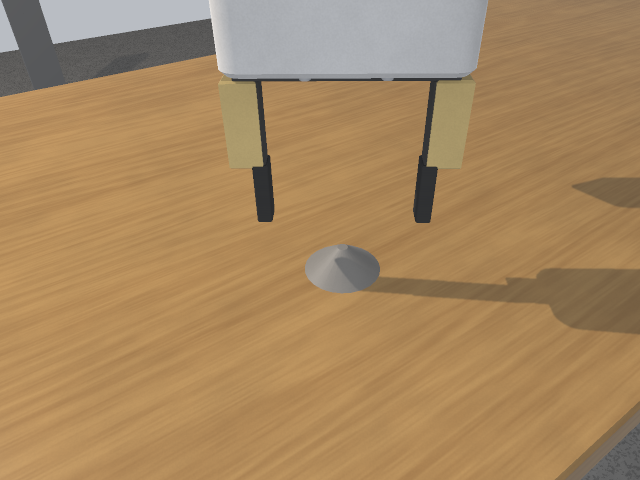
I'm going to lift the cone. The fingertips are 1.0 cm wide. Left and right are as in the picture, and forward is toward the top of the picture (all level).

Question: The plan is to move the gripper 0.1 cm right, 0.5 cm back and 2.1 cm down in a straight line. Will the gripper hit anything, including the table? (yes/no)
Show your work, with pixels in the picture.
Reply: Path of the gripper's tip: (343, 216) to (345, 251)
Height above the table: 4.4 cm to 2.3 cm
Nothing is in the way.
Answer: no
